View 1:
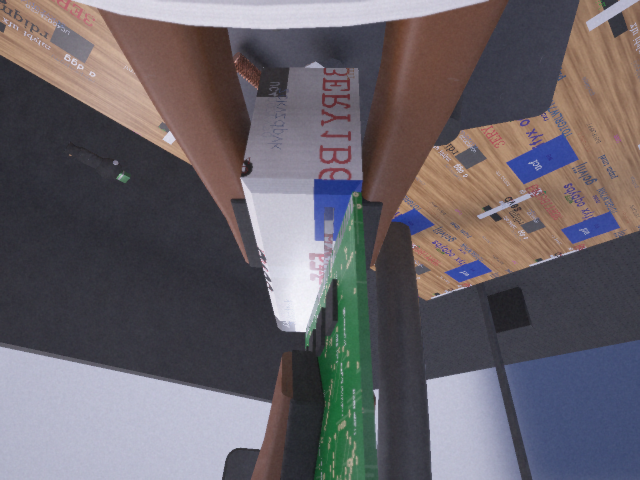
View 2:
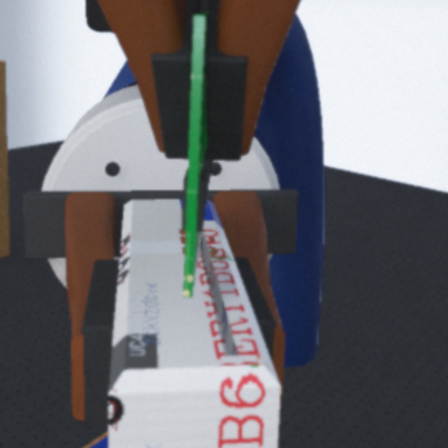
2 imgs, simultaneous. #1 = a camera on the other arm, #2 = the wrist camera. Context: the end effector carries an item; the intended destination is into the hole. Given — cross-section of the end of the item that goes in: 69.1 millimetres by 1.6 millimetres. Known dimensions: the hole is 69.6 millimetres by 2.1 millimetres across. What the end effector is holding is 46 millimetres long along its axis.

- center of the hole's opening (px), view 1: (327, 284)
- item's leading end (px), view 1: (325, 279)
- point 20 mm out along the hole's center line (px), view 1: (325, 356)
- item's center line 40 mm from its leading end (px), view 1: (324, 462)
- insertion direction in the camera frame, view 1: [0.04, -0.83, 0.56]
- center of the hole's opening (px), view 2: (206, 258)
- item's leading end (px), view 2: (200, 222)
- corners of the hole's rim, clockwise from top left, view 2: (188, 205), (196, 205), (237, 352), (224, 352)
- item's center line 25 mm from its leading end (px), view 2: (205, 110)
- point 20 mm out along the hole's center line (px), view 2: (209, 164)
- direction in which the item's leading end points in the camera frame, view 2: [-0.05, 0.98, 0.19]
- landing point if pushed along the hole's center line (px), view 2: (199, 239)
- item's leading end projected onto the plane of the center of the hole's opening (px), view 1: (325, 266)

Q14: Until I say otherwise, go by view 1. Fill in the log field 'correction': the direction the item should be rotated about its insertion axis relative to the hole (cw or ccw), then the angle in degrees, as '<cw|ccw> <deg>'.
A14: ccw 9

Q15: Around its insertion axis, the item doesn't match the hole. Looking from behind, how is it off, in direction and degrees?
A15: Clockwise by 9°

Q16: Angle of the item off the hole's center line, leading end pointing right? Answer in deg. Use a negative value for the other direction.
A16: -1

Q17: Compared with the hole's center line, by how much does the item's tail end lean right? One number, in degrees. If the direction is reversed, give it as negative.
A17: 1

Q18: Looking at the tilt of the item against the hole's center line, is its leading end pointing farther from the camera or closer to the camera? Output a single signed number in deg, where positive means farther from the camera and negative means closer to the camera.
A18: -1

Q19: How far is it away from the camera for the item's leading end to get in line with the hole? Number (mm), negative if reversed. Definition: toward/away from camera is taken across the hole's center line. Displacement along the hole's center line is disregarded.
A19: 10.5

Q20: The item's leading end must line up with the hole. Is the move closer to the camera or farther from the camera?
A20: farther
